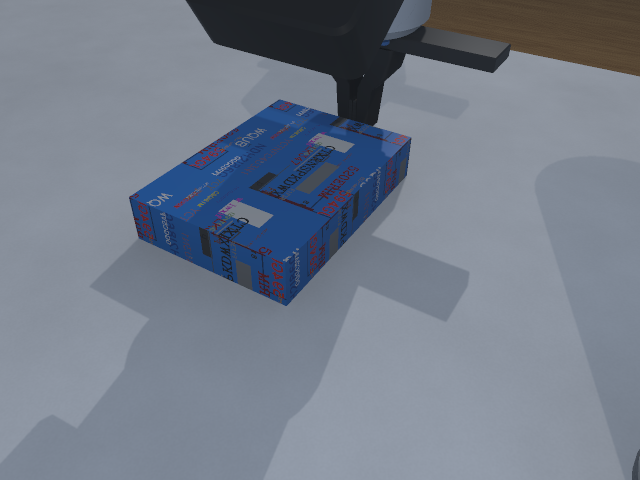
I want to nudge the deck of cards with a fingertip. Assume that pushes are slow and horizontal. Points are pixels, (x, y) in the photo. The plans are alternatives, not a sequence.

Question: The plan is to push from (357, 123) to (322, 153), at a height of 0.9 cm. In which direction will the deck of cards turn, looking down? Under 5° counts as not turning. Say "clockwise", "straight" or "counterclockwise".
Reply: straight

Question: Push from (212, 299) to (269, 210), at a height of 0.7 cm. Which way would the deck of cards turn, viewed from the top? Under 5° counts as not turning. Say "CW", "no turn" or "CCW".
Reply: no turn

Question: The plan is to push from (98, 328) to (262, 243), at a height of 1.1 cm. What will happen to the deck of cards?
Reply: It slides, and turns counterclockwise by about 10° (seen from above).

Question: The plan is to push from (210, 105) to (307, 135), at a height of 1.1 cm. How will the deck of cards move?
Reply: It slides, and turns clockwise by about 20° (seen from above).

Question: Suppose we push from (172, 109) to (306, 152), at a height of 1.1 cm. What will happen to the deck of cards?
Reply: It slides, and turns clockwise by about 25° (seen from above).

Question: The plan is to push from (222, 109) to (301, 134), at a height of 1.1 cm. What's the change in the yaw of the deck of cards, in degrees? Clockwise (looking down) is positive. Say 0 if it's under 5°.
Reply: 20

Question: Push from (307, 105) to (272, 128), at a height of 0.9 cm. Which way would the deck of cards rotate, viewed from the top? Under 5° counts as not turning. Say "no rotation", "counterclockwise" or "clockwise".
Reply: counterclockwise

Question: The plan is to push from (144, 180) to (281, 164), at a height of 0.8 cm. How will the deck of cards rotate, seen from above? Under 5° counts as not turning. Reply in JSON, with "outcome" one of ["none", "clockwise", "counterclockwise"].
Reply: {"outcome": "clockwise"}

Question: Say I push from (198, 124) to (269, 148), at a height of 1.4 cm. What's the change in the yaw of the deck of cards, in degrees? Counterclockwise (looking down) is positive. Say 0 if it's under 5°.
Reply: -10

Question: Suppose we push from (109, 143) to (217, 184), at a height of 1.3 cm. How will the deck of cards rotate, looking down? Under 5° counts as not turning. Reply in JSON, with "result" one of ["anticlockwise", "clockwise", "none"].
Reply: {"result": "anticlockwise"}

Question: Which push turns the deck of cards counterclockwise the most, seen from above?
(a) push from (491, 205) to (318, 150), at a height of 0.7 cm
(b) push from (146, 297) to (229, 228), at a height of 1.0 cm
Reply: (a)
